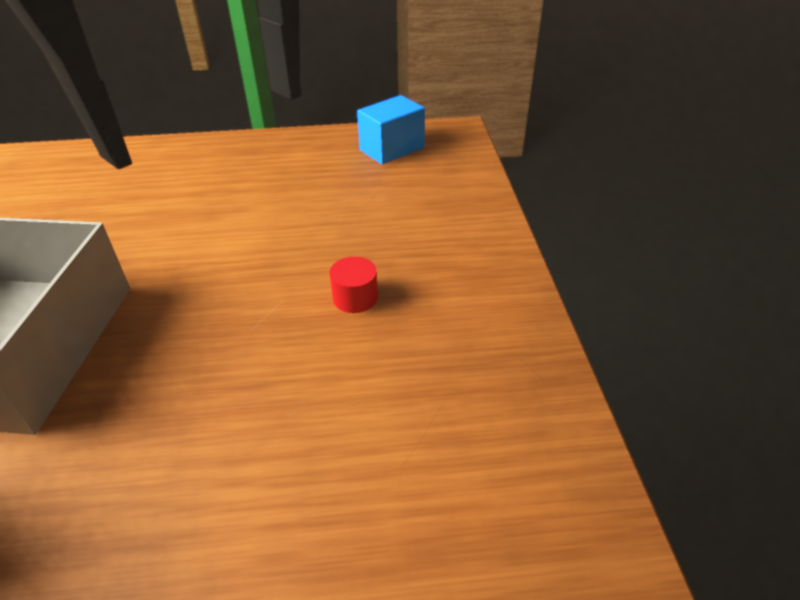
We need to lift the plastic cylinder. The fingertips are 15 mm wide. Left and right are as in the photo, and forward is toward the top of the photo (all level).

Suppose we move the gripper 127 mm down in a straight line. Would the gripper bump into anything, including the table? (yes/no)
no
